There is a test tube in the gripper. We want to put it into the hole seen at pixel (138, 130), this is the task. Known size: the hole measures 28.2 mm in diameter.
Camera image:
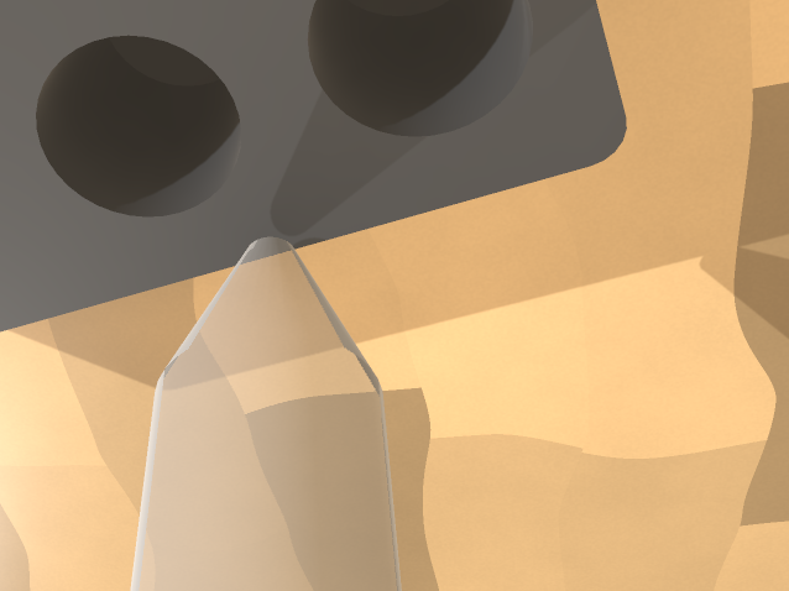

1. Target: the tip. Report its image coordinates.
[271, 254]

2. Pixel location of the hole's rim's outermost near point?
[154, 38]

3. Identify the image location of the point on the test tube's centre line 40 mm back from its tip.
[267, 522]

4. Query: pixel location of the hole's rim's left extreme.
[36, 108]

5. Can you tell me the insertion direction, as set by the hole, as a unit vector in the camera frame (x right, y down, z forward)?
[0.07, -0.47, 0.88]

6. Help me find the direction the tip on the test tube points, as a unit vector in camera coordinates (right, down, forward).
[0.02, -0.62, 0.79]

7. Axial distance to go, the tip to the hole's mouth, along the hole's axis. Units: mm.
3.0 mm

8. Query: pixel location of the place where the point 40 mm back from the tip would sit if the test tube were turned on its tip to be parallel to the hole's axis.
[247, 481]

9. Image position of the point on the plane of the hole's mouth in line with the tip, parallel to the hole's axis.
[272, 242]

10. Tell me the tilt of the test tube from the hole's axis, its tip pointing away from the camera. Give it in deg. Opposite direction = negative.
-9.0

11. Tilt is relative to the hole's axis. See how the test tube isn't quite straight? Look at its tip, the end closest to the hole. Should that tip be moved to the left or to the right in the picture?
Right

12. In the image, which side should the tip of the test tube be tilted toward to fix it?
Right

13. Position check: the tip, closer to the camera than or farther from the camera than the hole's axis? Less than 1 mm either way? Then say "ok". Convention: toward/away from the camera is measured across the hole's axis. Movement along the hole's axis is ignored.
Farther

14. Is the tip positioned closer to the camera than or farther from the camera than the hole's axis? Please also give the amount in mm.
Farther, 13.3 mm
